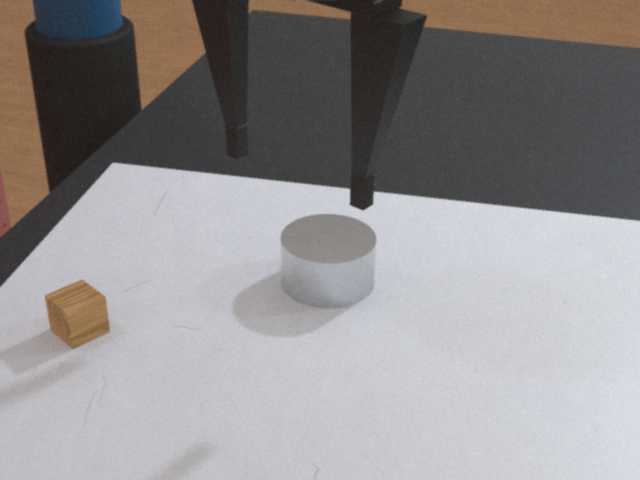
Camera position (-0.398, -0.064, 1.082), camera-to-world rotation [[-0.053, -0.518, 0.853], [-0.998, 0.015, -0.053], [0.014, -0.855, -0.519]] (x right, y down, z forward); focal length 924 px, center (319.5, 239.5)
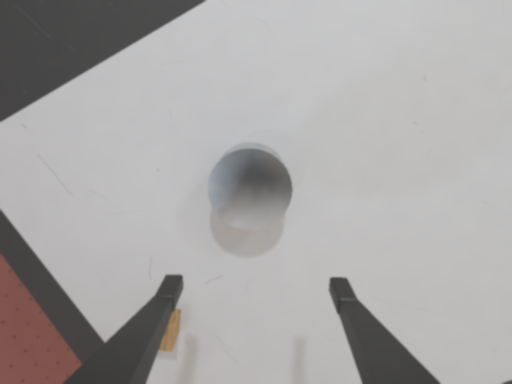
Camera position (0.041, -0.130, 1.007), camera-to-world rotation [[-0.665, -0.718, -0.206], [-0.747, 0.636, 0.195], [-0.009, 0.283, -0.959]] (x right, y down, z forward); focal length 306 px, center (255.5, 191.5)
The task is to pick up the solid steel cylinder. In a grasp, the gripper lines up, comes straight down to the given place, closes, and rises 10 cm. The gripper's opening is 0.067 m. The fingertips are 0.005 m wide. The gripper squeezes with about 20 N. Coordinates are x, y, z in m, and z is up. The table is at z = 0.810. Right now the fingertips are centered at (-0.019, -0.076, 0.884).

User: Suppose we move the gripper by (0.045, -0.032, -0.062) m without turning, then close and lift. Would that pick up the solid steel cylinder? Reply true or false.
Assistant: false

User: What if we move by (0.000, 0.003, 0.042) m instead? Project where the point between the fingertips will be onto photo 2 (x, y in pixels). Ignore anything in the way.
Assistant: (249, 359)

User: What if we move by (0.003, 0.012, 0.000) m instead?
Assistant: (231, 293)

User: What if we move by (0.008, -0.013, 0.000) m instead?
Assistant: (266, 253)
